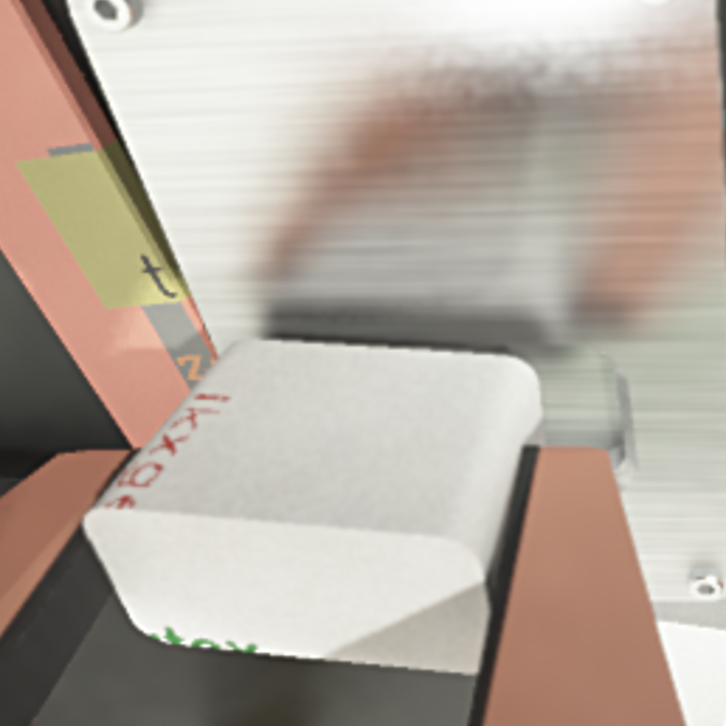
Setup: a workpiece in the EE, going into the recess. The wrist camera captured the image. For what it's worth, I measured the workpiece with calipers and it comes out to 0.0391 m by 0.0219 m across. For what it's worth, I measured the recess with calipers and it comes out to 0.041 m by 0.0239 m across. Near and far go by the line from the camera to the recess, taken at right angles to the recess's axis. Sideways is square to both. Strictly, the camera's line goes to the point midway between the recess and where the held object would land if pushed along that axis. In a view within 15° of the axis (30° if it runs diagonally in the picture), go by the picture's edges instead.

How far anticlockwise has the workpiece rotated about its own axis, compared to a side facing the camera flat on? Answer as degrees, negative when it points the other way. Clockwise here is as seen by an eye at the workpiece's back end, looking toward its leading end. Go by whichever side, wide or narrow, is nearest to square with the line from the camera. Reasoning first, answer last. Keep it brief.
Across its leading end, its midline runs from x=240, y=402 to x=543, y=424
Square to the camera, that would run from x=239, y=349 to x=531, y=473
So it's rolled about 28° anticlockwise
=> +28
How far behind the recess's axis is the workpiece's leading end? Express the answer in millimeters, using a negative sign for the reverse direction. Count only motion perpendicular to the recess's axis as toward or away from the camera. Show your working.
Leading end at x=389, y=413, recess at x=464, y=425
Gap along the axis ≈ 3.5 mm
Pushed straight in, it lands at x=400, y=390
Its miss has a component of 11.7 px toward the viewer
Scale that way ≈ 5.32 px/mm
Offset = 11.7 / 5.32 = 2.2 mm
=> -2.2
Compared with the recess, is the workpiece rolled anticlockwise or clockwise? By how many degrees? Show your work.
Across its leading end, its midline runs from x=240, y=402 to x=543, y=424
Matched to the recess, that would run from x=243, y=410 to x=541, y=416
So it's rolled about 4° clockwise
=> clockwise, 4 degrees
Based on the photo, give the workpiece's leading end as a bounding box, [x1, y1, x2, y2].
[217, 336, 549, 484]
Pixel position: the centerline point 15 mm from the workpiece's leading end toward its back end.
x=327, y=533
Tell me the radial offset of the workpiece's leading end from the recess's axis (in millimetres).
9.7 mm
